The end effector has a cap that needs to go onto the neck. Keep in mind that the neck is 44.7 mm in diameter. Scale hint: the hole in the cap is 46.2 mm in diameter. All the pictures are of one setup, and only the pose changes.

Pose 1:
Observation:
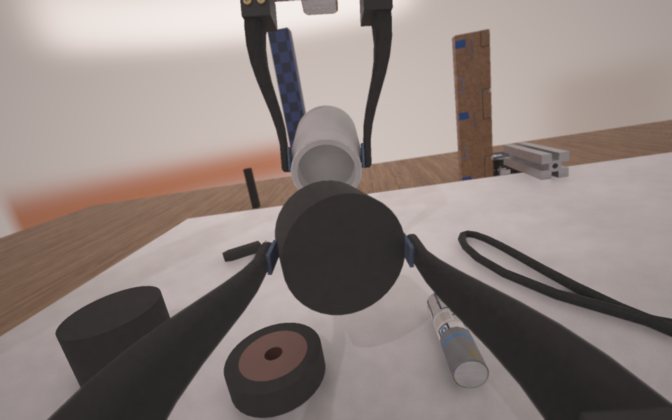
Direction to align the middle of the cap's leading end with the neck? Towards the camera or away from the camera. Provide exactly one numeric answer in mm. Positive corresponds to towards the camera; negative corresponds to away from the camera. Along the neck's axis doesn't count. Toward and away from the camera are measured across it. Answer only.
3.3
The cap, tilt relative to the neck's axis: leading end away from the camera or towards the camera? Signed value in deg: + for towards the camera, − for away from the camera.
-17

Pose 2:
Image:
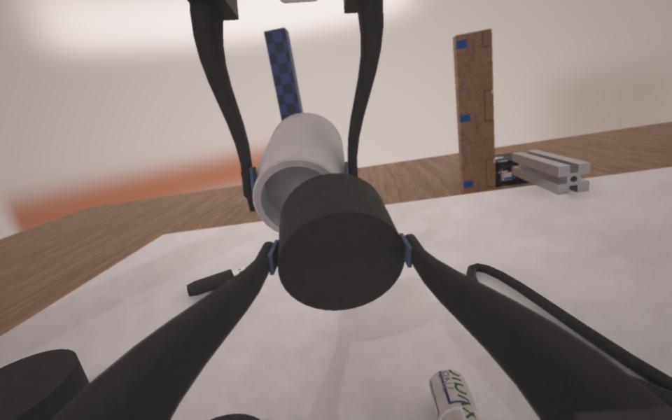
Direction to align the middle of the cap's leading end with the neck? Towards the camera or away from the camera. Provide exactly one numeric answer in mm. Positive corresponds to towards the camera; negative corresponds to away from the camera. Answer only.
3.7
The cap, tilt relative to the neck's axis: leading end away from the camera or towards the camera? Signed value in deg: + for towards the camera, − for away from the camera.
0

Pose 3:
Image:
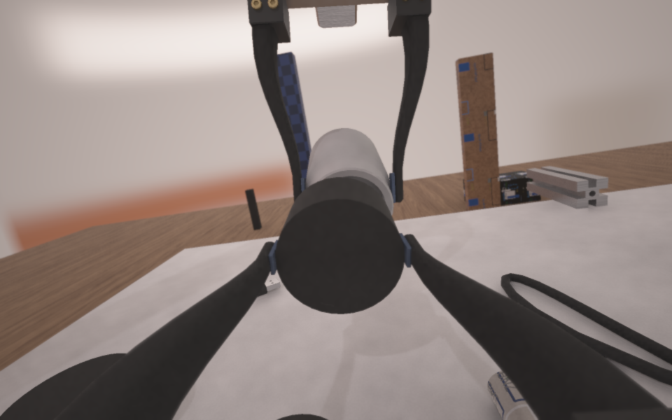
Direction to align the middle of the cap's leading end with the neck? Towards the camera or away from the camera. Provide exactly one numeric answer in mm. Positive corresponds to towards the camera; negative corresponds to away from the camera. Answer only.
1.6
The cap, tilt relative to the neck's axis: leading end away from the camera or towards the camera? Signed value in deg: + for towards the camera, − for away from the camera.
-8

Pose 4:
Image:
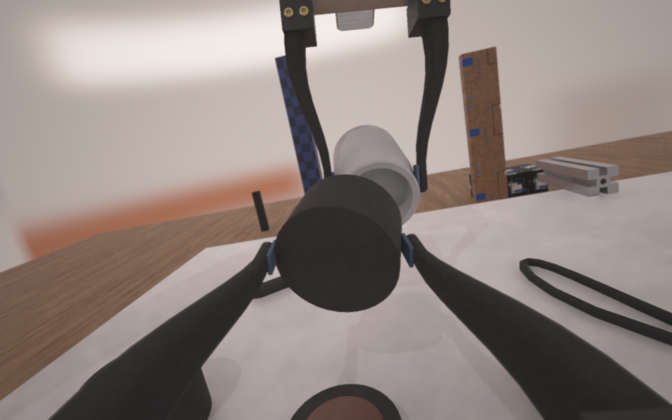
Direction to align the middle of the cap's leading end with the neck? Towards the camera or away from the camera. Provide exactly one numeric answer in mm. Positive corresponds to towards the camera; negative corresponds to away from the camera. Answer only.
-5.5
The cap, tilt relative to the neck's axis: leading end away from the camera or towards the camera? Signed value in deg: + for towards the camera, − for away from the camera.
-3

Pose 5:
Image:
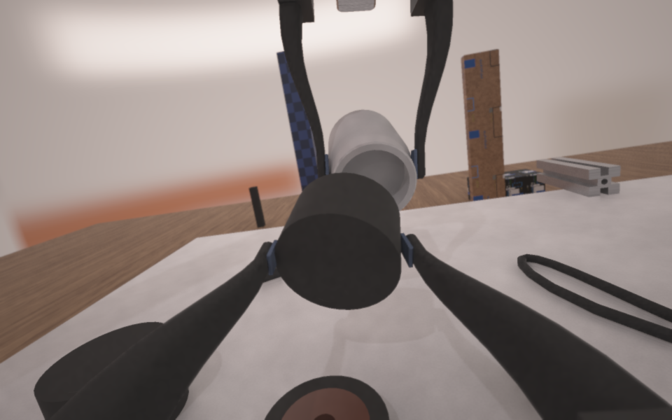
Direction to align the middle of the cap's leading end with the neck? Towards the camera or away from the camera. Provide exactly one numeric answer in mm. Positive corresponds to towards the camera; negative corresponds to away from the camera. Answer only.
4.7
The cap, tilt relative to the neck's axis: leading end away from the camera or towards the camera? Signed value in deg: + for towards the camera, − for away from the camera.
4

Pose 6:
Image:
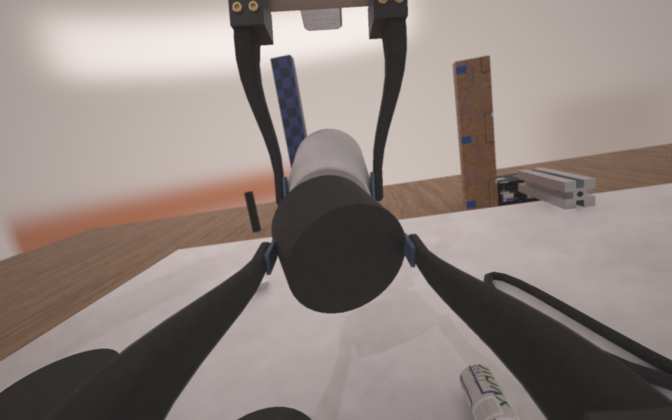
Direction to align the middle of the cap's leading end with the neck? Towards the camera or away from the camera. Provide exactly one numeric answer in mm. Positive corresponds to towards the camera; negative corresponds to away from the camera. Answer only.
-0.3
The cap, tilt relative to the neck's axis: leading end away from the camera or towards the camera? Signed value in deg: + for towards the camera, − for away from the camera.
-1

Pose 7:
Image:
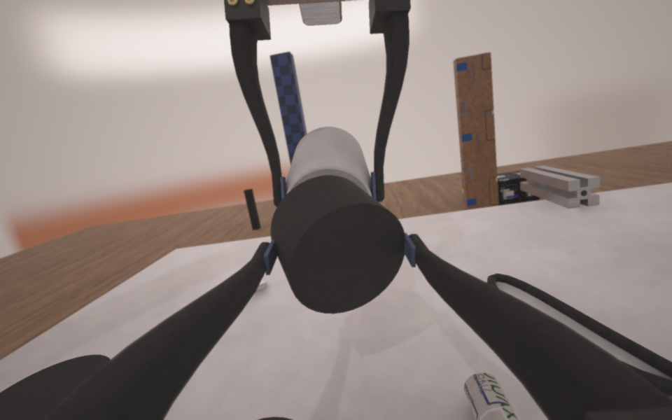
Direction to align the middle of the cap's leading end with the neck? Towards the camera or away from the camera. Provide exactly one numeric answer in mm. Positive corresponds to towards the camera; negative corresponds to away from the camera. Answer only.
1.6
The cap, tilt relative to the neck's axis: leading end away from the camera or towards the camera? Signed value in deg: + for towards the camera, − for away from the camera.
-2

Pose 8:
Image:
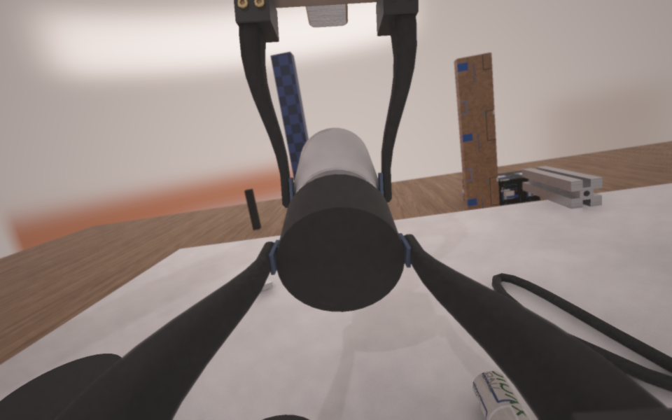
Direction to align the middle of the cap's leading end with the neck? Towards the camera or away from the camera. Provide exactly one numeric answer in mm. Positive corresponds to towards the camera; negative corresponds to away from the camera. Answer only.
0.0
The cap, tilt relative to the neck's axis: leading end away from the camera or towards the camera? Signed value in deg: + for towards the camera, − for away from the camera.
0
